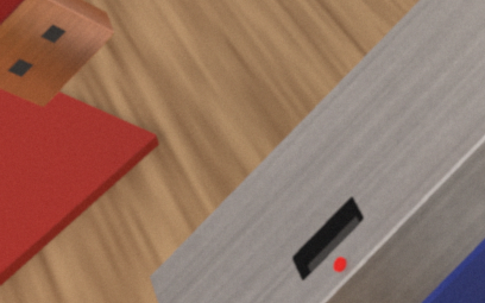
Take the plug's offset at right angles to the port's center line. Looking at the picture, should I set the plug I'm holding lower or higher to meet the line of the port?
lower
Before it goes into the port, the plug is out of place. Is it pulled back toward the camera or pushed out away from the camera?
Pushed out
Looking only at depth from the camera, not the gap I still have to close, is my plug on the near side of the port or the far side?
It's on the far side.
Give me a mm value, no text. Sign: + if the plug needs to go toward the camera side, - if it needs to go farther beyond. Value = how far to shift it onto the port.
7
